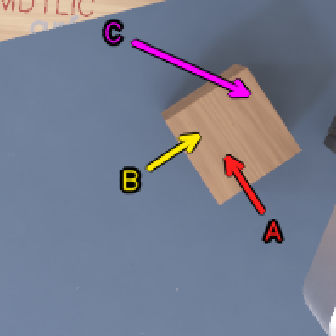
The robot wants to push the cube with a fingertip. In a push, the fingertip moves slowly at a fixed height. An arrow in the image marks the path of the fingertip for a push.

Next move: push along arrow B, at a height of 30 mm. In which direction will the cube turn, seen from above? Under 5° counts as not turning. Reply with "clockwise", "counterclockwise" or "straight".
clockwise
